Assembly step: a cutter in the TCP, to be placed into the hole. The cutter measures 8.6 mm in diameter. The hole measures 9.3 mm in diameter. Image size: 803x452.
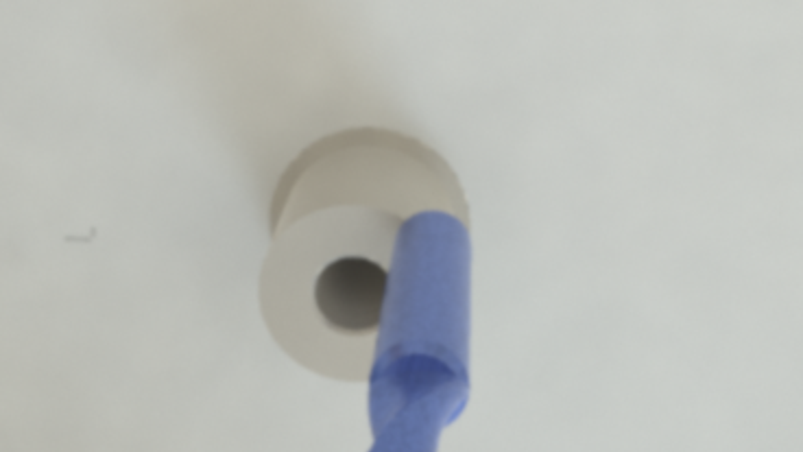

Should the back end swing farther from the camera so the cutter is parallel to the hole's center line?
yes
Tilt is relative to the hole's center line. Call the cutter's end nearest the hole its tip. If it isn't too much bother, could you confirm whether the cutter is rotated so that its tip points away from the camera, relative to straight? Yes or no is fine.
Yes
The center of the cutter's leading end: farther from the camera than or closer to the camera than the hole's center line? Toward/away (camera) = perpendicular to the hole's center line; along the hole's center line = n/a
closer
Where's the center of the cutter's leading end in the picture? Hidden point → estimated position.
[433, 244]
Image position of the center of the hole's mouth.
[354, 295]
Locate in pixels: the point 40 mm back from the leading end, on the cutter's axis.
[415, 420]
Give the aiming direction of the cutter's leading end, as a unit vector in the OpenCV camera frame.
[0.04, -0.22, 0.97]
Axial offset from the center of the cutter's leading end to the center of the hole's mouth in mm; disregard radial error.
1.7 mm
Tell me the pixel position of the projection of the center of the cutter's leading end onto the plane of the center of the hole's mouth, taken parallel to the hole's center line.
[433, 238]
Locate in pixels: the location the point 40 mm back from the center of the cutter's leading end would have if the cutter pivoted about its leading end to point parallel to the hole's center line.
[415, 444]
